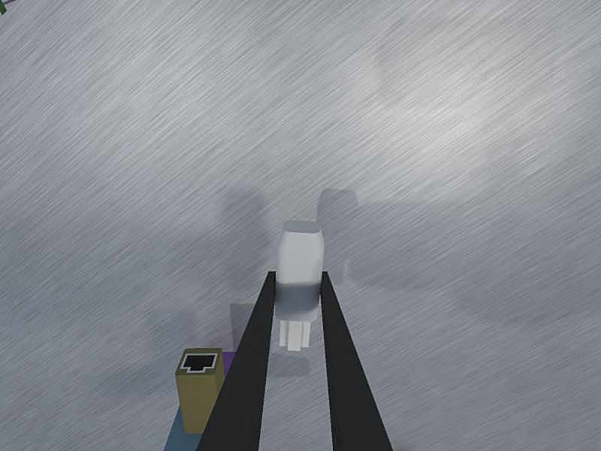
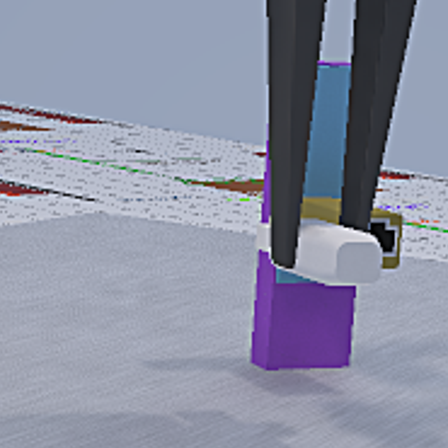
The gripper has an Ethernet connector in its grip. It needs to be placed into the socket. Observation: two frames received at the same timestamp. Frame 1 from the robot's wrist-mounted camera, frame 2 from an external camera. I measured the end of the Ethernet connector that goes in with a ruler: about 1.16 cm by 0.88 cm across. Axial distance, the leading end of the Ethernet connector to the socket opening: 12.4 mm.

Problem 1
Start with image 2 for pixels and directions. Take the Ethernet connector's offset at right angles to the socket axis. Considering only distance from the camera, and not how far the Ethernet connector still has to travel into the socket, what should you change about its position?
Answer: Move it farther from the camera
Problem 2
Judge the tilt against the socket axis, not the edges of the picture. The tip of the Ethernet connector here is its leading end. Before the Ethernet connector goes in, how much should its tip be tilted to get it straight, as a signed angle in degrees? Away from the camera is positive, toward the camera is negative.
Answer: -3.8°
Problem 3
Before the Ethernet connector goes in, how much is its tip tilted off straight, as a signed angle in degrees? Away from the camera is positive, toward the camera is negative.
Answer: +3.8°
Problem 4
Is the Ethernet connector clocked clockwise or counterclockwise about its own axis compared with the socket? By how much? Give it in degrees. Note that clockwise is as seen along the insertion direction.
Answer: 1.0° clockwise
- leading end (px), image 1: (294, 341)
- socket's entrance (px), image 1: (199, 360)
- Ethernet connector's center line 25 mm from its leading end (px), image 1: (297, 289)
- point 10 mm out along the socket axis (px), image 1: (197, 341)
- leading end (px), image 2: (275, 236)
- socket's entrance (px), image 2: (376, 241)
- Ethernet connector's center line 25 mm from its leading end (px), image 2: (314, 248)
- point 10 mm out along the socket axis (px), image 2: (394, 246)
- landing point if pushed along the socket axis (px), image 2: (254, 229)
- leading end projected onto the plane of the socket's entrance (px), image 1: (294, 365)
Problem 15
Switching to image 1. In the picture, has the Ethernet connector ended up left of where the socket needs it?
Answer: No
